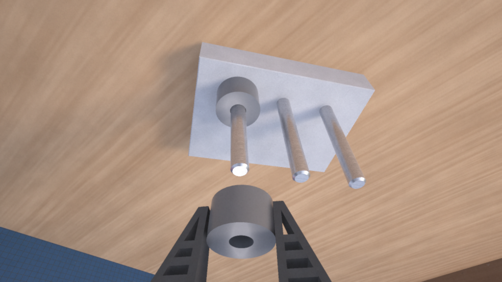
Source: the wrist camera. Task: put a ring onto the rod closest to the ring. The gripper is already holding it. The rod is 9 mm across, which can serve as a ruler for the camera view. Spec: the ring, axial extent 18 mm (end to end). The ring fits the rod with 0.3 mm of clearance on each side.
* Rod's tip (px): (239, 171)
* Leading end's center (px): (242, 204)
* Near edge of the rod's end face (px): (239, 166)
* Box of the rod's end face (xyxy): [232, 166, 247, 175]
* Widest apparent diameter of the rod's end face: 14 px
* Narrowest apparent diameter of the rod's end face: 10 px
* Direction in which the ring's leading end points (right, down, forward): [0.00, -0.64, 0.77]
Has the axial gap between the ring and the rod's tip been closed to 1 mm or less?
No
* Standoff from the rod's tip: 1.59 cm
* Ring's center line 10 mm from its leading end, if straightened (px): (243, 224)
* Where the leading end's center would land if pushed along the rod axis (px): (241, 176)
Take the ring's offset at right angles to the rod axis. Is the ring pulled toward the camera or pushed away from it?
pushed
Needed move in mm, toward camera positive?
4.0 mm
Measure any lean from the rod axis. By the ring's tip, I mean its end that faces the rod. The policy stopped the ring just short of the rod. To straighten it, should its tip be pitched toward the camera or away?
Its tip should be pitched toward the camera.
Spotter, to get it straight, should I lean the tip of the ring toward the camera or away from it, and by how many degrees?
Toward the camera, 2°
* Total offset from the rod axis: 0.40 cm
